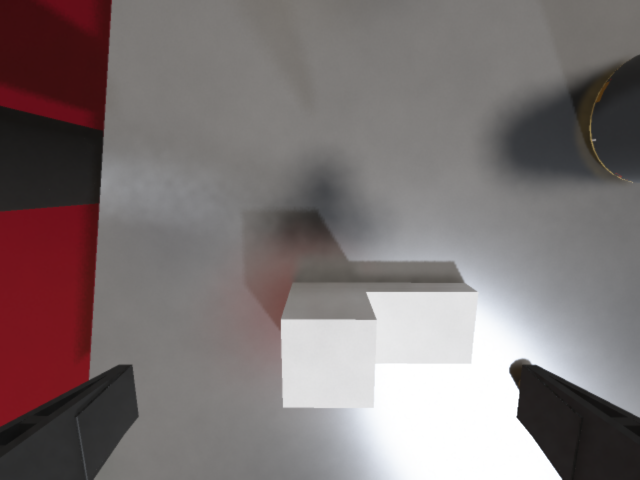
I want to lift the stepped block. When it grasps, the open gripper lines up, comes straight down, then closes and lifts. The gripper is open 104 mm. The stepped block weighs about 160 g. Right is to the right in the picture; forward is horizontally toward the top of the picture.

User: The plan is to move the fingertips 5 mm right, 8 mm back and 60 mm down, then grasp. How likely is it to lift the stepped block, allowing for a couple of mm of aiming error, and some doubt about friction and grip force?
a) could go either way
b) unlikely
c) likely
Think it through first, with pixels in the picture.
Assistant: Open fingertips: [224, 322] and [447, 321]
Their height above the table: 59 mm
Way in: clear.
Between the pads: nothing. They close 3 mm short of it.
Answer: b

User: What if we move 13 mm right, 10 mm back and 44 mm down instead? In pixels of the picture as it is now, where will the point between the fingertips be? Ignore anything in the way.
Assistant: [357, 345]

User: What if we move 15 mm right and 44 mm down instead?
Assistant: [362, 320]

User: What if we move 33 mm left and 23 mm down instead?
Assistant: [228, 346]
